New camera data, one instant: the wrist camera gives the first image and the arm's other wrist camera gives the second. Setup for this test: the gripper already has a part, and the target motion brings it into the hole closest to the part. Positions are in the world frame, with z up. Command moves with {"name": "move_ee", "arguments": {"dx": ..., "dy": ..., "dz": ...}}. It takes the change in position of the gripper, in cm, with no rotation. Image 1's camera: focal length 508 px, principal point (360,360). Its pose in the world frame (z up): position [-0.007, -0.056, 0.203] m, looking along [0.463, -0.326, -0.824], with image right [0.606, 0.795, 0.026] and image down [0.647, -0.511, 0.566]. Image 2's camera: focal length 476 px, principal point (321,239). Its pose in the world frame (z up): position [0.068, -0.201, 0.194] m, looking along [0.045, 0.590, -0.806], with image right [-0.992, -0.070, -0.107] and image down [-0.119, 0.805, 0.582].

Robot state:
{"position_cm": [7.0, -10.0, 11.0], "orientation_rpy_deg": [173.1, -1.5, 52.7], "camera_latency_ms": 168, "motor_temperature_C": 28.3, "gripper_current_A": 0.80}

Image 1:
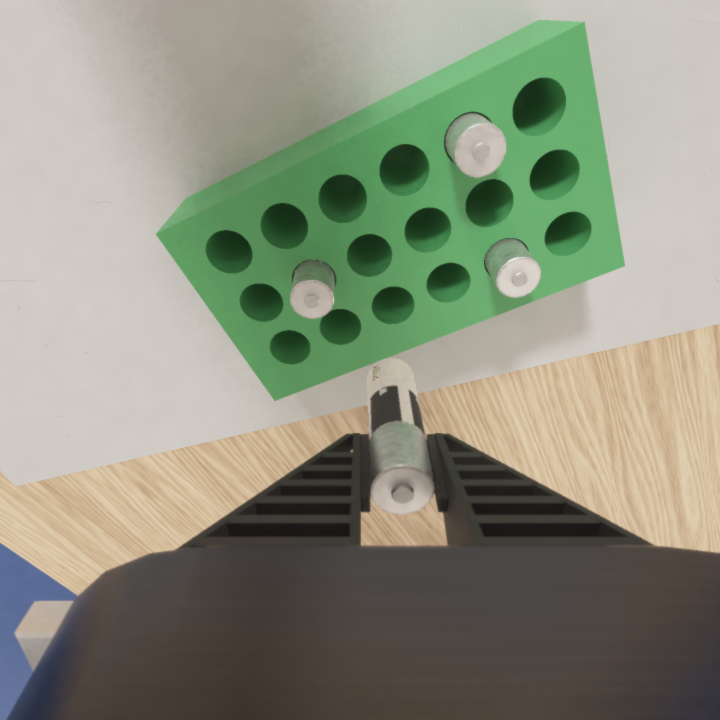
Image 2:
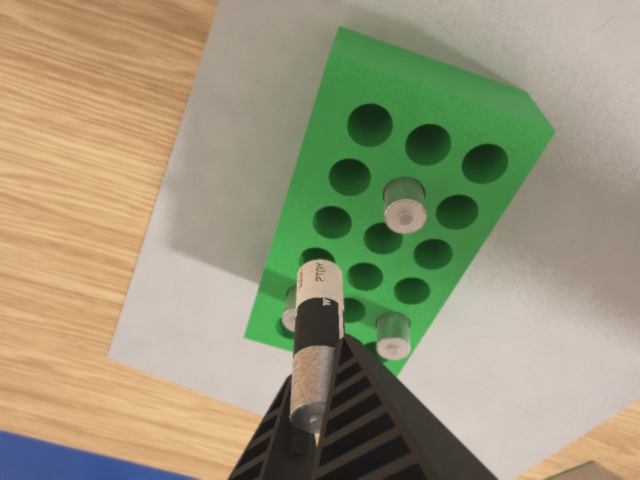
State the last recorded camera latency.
168 ms
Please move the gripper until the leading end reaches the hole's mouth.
{"name": "move_ee", "arguments": {"dx": -0.1, "dy": 0.5, "dz": -3.9}}
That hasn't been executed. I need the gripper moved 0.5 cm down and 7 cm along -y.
{"name": "move_ee", "arguments": {"dx": 0.0, "dy": -7.0, "dz": -0.5}}
